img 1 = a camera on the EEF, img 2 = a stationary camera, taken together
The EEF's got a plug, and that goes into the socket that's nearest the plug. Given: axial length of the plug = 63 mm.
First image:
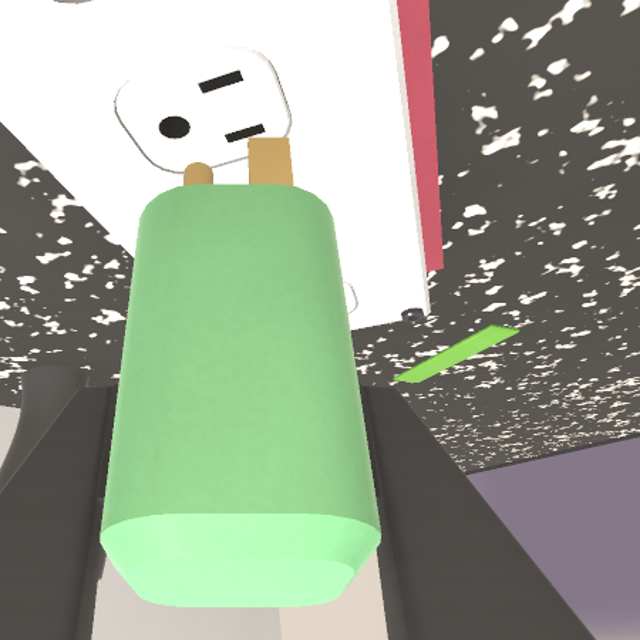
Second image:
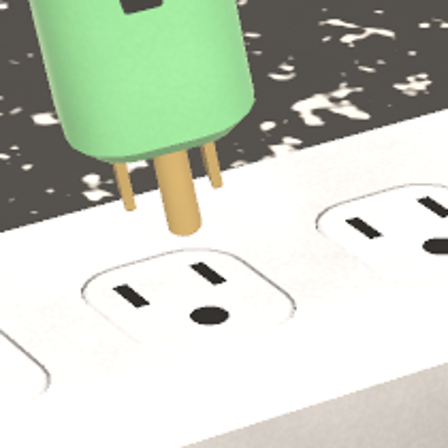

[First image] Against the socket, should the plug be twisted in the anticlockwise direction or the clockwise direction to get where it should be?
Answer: anticlockwise

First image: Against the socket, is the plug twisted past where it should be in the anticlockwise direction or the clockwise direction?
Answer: clockwise

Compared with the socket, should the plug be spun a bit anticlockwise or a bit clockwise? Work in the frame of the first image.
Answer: anticlockwise

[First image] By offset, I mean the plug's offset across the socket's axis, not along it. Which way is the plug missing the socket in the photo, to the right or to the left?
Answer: It's missing it to the right.

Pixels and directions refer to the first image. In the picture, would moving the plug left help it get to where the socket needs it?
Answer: Yes

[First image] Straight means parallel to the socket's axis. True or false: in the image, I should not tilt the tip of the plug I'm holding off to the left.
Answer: False

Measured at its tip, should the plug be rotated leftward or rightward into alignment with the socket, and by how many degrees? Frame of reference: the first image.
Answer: Leftward, 3°

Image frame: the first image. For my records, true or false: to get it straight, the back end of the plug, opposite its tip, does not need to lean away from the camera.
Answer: False

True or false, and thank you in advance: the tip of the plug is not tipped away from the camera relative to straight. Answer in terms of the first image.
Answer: False

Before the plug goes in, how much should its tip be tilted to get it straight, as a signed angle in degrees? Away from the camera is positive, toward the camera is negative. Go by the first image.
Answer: -10°
